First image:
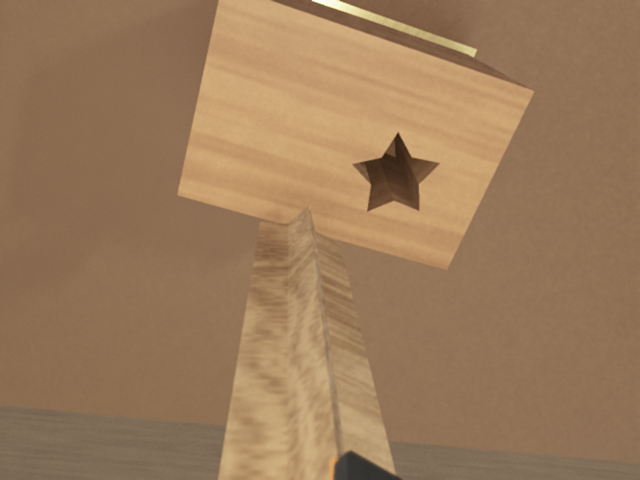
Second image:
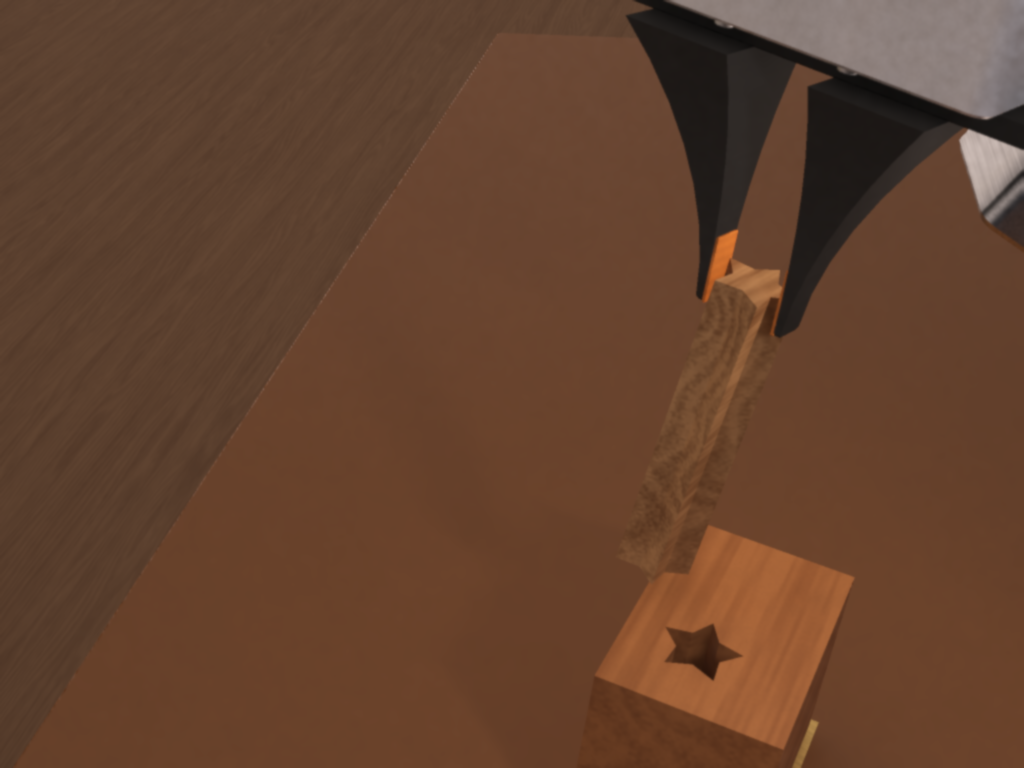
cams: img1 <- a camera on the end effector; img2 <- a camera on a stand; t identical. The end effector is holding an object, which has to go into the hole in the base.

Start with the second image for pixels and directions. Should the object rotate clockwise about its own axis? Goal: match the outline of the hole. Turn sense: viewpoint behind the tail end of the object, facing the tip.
No
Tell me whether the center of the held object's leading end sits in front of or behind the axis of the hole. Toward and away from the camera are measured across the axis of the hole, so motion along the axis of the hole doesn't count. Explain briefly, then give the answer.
The second image: tip at (652, 557), hole at (699, 649)
The first image: tip at (296, 244), hole at (395, 177)
Let g be the gap along the axis, d the offset away from the second image's camera, and s the offset to the right in the second image
s ≈ -19.0 mm
In the second image it looks 22.2 mm out along the axis: 0.74 g + 0.67 d + 0.02 s = 22.2
In the first image it looks -30.7 mm across the axis (right is positive): -0.86 d + 0.52 s = -30.7
Solving: g = 8.6 mm, d = 24.2 mm
So: Behind
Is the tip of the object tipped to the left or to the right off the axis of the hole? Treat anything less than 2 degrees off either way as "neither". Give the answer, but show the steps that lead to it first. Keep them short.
Tip at (652, 557)
50 mm back along its center line: (701, 427)
If it were straight, that would be at (681, 419)
The difference has a component of 21.1 px to the right
At about 3.66 px/mm, that's 21.1 / 3.66 = 5.8 mm
Its tail end leans asin(5.8 / 50) = 7° that way, so its tip points to the left
So: Left
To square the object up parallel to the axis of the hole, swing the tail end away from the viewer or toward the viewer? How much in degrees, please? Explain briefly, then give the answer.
Tip at (652, 557)
50 mm back along its center line: (701, 427)
If it were straight, that would be at (681, 419)
The difference has a component of 2.4 px toward the viewer
At about 2.06 px/mm, that's 2.4 / 2.06 = 1.2 mm
Its tail end leans asin(1.2 / 50) = 1° that way, so its tip points away from the viewer
So: 1 degree away
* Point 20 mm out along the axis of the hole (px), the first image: (407, 207)
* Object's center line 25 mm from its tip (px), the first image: (297, 285)
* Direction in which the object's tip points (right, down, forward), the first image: [-0.05, -0.35, 0.93]
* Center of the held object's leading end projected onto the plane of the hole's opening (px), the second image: (647, 579)
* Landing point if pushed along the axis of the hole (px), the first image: (297, 230)
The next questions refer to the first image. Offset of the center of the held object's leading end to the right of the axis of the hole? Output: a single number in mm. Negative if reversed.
-28.7
